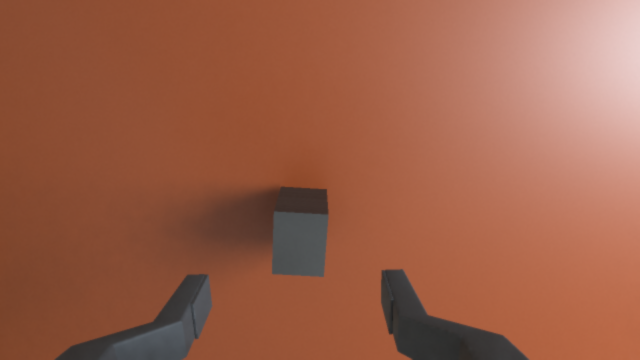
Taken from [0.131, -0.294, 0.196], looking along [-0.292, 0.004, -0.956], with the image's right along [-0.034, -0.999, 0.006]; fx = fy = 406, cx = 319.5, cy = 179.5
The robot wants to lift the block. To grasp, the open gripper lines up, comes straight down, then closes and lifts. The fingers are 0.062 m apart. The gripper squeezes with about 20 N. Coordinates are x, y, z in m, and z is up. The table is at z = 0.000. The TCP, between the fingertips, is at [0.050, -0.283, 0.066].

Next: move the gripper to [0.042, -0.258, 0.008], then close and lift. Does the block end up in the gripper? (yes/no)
no
